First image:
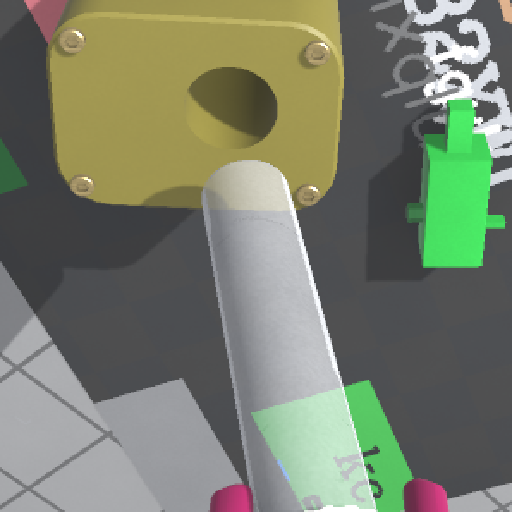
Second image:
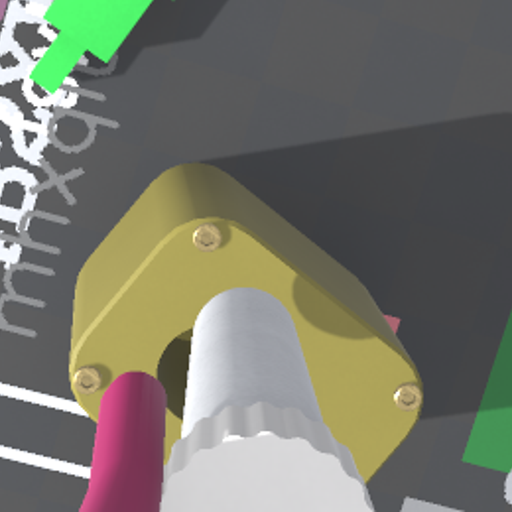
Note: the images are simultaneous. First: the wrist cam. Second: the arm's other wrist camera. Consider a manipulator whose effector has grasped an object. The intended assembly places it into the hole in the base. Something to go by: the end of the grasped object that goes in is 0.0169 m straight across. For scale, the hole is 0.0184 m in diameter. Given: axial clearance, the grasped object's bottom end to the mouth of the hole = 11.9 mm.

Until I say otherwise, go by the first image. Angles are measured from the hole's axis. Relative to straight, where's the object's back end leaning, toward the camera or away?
It's leaning away from the camera.
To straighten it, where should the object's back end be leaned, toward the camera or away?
It should be leaned toward the camera.
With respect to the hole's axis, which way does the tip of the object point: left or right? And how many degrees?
10 degrees left
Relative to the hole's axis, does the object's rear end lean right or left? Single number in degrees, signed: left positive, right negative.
-10
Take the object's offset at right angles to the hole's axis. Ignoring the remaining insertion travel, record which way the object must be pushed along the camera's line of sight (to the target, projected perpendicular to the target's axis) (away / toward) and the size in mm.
Toward, 11.3 mm
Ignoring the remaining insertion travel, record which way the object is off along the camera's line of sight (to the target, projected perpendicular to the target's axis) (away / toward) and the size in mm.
Away, 11.3 mm
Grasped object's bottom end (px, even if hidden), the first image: (244, 192)
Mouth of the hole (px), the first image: (230, 109)
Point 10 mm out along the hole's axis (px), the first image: (228, 134)
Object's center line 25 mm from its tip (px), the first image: (263, 277)
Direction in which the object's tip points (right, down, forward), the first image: [-0.20, -0.61, 0.76]
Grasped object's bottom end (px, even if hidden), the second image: (244, 338)
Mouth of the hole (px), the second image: (209, 375)
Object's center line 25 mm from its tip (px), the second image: (247, 373)
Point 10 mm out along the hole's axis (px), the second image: (214, 399)
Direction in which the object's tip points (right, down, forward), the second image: [0.02, 0.03, 1.00]
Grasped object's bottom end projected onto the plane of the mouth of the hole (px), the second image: (236, 313)
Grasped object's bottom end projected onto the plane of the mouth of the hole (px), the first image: (247, 160)
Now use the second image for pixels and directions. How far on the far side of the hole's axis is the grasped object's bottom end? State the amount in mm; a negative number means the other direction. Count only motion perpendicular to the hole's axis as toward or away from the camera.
-9.6
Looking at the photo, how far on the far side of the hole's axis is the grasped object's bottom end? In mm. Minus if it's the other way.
-9.6
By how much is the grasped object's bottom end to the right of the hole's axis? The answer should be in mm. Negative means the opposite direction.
7.2
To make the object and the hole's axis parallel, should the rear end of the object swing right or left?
Right
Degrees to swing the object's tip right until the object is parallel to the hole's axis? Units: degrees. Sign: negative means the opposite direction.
-3
